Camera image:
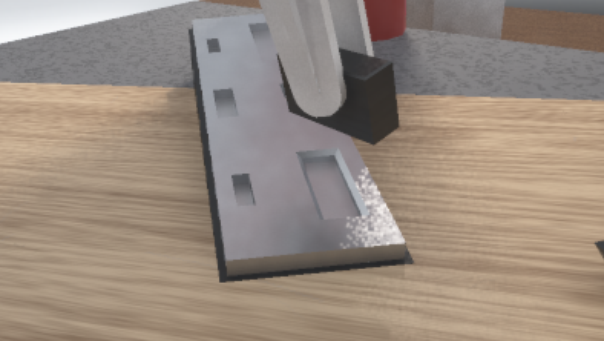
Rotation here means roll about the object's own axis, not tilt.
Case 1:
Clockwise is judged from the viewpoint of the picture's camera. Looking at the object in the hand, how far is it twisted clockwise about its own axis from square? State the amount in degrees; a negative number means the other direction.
21

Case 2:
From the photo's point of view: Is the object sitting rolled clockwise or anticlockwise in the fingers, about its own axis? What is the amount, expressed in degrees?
21° clockwise

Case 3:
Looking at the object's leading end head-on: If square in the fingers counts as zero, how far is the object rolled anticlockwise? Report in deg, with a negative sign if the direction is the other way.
21

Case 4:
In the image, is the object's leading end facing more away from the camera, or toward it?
away
